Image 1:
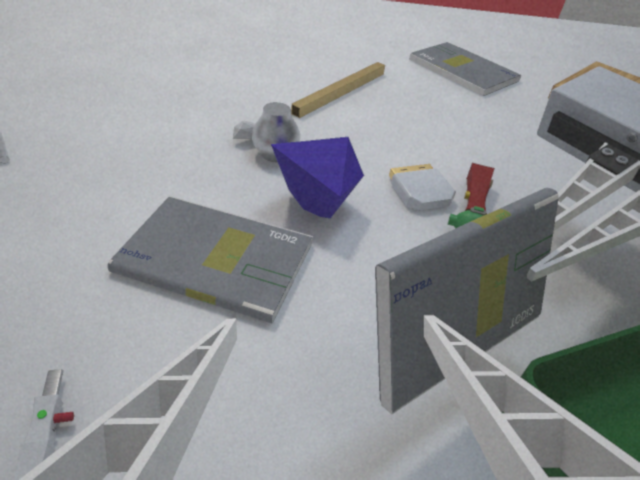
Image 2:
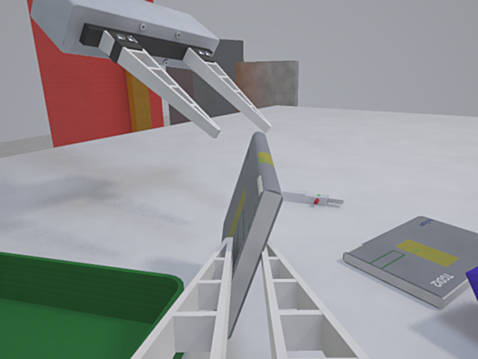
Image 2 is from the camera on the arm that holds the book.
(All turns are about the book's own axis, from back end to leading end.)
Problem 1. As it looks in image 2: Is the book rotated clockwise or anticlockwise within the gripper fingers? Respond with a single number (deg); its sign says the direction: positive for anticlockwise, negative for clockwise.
-18.7
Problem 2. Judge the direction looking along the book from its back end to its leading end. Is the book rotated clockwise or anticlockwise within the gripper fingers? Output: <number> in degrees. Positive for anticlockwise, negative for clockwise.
-18.7
